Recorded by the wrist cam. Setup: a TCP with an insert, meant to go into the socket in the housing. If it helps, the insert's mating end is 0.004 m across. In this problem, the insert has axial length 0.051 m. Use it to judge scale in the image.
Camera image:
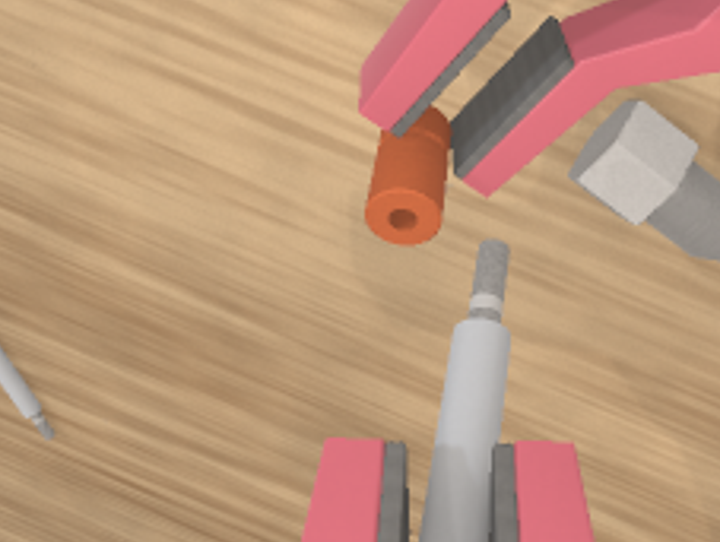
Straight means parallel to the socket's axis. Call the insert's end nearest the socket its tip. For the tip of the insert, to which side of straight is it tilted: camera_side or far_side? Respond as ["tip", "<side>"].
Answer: ["tip", "camera_side"]

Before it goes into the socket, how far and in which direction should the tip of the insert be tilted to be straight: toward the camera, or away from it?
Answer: 6.4° away from the camera

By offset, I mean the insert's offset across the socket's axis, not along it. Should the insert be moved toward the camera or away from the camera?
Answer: away from the camera

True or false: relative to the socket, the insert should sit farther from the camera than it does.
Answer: True

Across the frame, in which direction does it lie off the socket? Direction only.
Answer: right

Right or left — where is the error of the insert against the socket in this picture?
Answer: Right

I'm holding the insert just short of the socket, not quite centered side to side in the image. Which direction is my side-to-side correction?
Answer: Leftward.

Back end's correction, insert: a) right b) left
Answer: a

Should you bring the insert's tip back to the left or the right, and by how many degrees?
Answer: The left, 3.9°

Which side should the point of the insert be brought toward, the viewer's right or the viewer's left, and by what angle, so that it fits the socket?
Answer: The viewer's left, 3.9°
